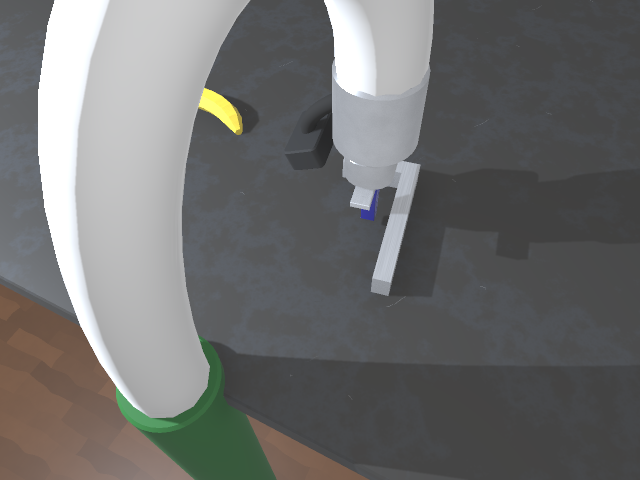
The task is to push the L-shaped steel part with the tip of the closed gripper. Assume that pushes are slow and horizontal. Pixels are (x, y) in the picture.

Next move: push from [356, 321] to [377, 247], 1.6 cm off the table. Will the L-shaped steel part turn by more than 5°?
No.
